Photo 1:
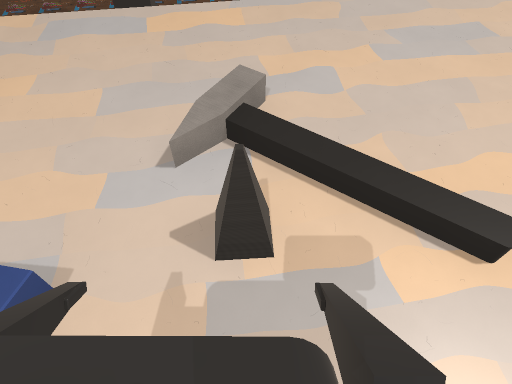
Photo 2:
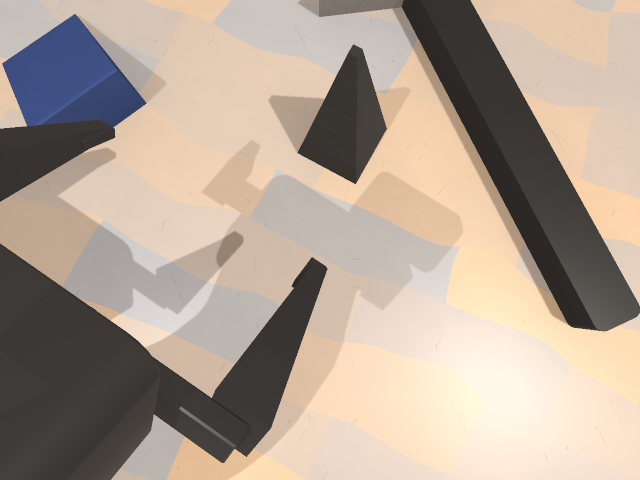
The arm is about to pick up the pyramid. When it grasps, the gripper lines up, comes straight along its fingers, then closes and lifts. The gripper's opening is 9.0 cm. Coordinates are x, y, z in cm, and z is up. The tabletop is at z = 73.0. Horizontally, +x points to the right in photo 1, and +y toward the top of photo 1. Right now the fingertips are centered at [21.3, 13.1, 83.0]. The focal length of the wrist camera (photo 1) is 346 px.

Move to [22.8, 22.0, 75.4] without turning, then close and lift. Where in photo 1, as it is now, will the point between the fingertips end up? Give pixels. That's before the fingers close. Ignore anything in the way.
[245, 211]

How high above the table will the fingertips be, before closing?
2.4 cm

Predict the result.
It's held firmly, and lifts cleanly.
